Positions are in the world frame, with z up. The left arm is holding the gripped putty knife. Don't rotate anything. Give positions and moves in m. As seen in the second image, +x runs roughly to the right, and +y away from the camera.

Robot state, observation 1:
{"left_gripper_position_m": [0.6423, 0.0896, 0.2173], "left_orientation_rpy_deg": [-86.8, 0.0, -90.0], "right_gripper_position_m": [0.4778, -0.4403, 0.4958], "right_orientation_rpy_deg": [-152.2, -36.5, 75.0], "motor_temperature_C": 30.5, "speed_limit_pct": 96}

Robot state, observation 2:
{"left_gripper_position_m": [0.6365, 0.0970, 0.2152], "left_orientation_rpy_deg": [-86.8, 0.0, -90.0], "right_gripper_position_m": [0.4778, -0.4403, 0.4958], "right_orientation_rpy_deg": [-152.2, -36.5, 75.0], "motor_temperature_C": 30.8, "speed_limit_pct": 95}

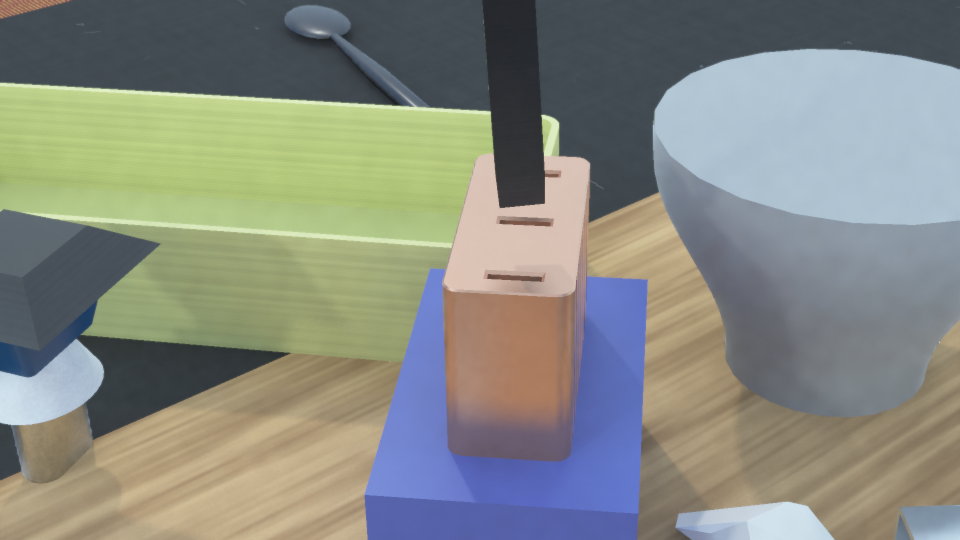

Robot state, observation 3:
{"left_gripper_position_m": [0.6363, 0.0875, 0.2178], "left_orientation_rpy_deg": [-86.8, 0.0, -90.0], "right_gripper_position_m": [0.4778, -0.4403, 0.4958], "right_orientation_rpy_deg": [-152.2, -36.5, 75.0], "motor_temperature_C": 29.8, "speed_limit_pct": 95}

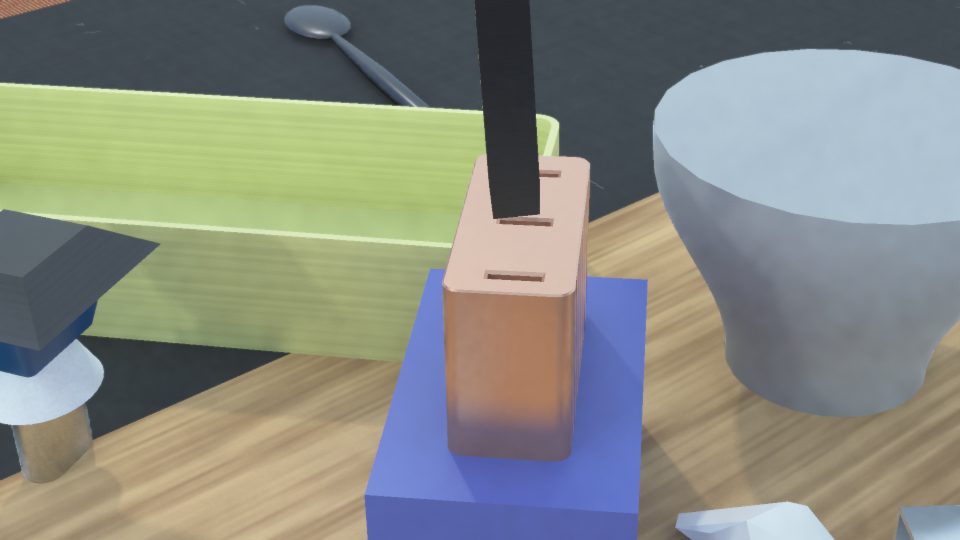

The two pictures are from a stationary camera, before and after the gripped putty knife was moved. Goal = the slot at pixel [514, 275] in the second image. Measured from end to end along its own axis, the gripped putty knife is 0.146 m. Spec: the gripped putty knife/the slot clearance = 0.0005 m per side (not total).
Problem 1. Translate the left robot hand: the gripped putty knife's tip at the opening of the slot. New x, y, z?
[0.6362, 0.0841, 0.2055]
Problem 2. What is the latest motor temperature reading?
29.8 C
